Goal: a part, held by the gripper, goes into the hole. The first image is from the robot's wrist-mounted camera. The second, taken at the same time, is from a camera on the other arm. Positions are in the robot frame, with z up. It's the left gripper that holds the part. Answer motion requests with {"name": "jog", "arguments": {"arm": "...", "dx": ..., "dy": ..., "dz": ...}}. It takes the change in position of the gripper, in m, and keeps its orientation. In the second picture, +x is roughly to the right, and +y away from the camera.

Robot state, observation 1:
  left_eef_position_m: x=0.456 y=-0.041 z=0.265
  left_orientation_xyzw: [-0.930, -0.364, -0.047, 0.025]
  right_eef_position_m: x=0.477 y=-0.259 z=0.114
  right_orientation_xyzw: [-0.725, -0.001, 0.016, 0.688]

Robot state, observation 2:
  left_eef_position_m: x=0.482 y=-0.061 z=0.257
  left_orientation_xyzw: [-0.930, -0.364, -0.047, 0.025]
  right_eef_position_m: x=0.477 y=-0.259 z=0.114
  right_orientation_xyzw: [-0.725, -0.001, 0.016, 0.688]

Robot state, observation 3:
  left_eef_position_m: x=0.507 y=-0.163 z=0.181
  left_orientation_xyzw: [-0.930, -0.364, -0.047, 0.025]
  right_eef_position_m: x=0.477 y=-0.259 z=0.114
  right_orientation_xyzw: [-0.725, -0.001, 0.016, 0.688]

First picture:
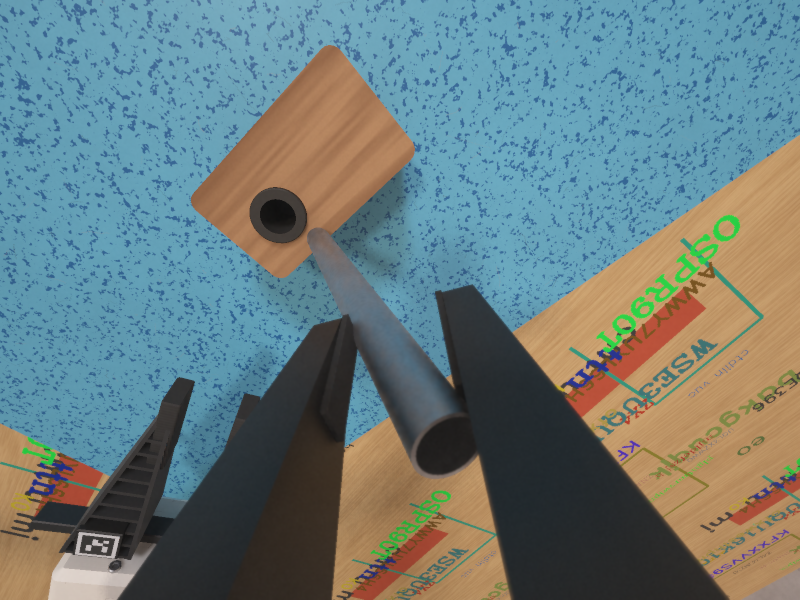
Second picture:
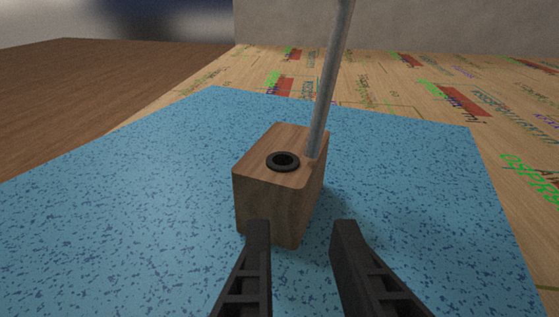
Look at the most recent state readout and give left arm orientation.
[-0.930, -0.364, -0.047, 0.025]
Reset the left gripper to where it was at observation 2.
{"name": "jog", "arguments": {"arm": "left", "dx": -0.025, "dy": 0.102, "dz": 0.076}}
